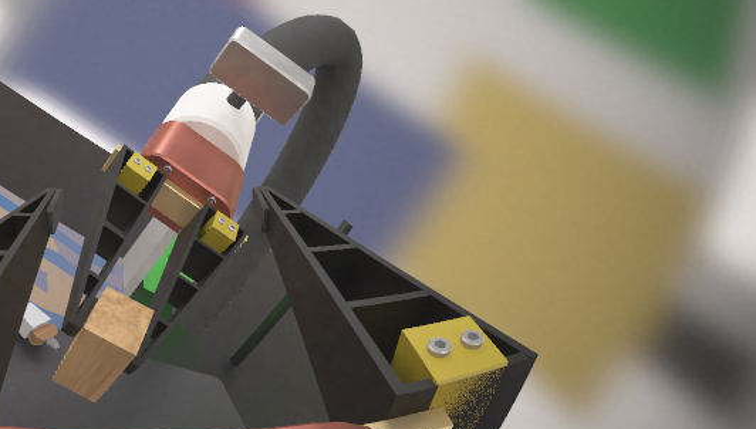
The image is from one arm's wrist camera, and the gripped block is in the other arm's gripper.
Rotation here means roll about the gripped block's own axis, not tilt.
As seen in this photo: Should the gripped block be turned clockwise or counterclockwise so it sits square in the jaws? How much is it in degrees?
7.3° clockwise
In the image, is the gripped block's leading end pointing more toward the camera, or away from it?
toward
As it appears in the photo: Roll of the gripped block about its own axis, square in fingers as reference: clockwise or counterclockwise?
counterclockwise
